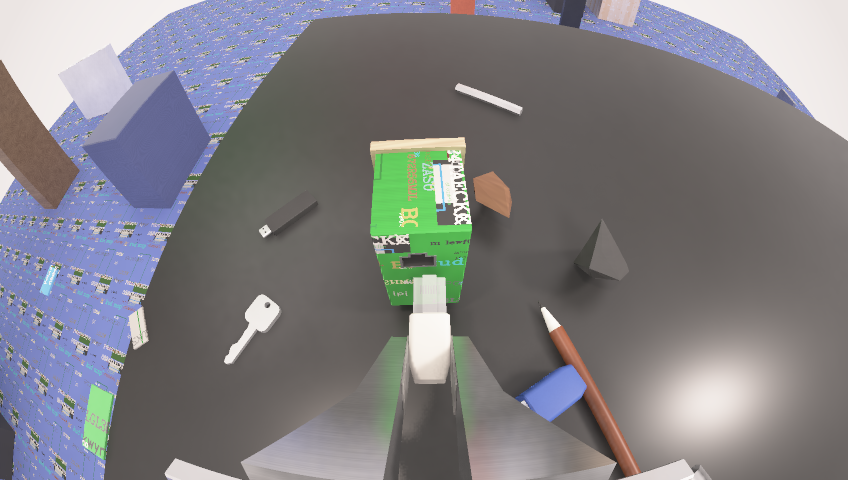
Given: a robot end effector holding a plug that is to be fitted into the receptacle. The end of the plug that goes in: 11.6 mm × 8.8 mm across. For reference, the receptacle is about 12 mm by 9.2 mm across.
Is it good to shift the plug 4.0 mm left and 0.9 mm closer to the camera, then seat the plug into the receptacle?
Not yet. Swing the plug's tail end 2 degrees right, pivoting on its tip. Then make that move, and guide it straight in.
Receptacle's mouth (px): x=418, y=261
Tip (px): x=429, y=280
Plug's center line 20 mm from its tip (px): x=429, y=332
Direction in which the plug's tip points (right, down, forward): [0.01, -0.85, 0.53]
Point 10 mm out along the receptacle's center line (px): x=419, y=285
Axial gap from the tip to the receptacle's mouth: 7.8 mm
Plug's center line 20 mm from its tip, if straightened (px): x=432, y=332
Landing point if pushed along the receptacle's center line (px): x=428, y=262
